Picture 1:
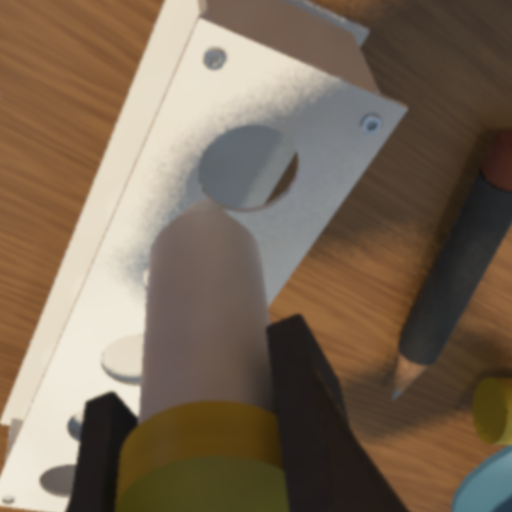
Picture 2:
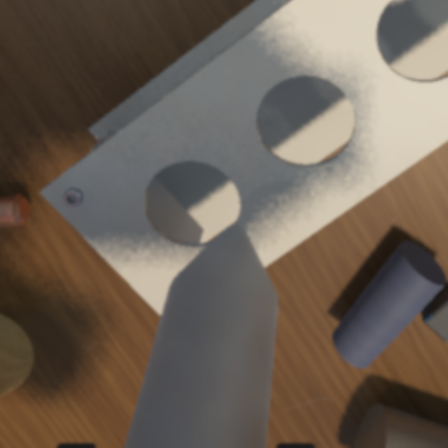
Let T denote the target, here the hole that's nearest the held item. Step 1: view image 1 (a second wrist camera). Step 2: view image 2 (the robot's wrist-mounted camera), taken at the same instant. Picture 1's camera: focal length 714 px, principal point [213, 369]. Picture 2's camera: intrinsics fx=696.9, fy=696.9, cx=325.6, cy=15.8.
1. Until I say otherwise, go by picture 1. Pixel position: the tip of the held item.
[203, 210]

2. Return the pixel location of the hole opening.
[248, 171]

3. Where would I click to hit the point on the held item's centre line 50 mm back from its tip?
[208, 373]

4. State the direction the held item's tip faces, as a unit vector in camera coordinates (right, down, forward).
[-0.03, -0.68, 0.73]

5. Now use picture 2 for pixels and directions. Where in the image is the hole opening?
[192, 204]

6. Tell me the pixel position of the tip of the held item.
[234, 234]

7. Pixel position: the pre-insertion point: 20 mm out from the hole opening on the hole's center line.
[174, 256]

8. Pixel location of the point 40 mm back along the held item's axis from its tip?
[205, 397]

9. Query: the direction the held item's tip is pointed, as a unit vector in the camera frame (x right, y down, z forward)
[0.00, -0.38, 0.92]

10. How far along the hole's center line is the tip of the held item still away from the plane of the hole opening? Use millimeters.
9 mm

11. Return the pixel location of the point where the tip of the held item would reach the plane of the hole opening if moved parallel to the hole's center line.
[239, 213]

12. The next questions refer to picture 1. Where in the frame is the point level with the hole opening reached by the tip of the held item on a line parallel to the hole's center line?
[200, 185]

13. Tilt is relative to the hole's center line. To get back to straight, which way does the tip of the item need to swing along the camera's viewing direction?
Toward the camera

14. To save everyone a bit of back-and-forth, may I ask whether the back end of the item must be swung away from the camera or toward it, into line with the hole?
Away

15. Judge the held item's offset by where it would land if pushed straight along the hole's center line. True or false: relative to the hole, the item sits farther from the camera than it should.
True

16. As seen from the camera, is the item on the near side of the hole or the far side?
far
